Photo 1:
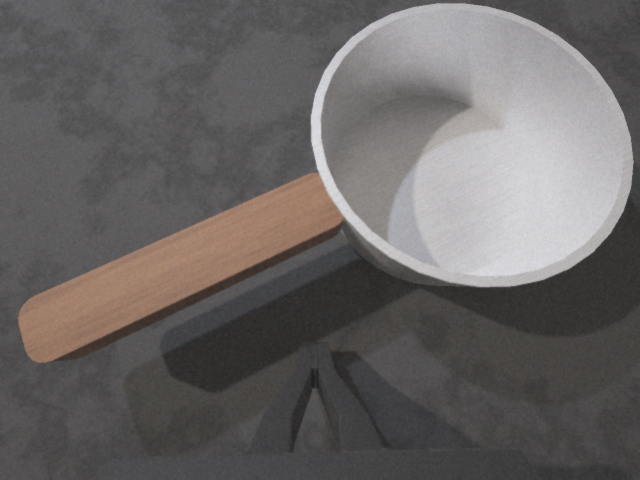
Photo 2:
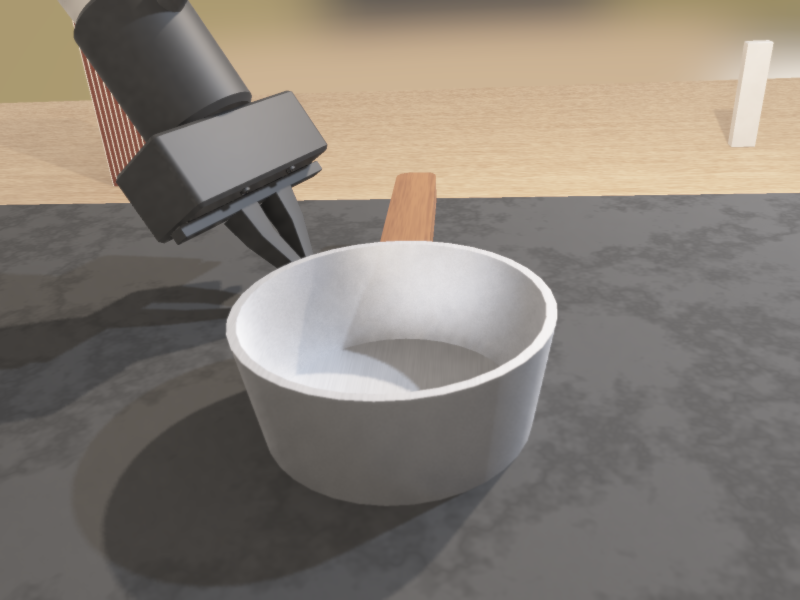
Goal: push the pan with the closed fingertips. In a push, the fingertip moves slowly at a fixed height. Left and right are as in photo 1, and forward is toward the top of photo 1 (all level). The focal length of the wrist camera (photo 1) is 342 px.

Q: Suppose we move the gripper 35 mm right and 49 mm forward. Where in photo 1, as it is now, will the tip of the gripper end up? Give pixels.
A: (393, 236)

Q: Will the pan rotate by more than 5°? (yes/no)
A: no

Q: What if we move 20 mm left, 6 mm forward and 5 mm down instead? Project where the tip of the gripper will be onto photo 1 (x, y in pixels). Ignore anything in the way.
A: (267, 337)
